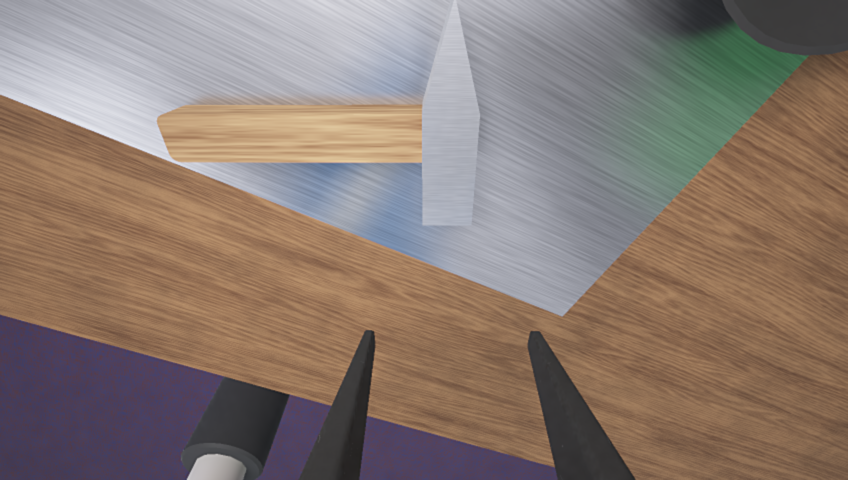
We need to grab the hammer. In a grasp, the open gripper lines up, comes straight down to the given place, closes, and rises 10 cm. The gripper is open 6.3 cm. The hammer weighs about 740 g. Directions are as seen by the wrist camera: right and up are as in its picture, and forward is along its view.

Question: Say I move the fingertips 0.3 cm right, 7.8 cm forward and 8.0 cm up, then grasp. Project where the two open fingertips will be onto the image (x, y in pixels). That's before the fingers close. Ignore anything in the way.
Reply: [397, 175] and [498, 175]

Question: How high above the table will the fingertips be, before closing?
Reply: 1.5 cm

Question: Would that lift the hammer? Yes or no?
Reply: Yes
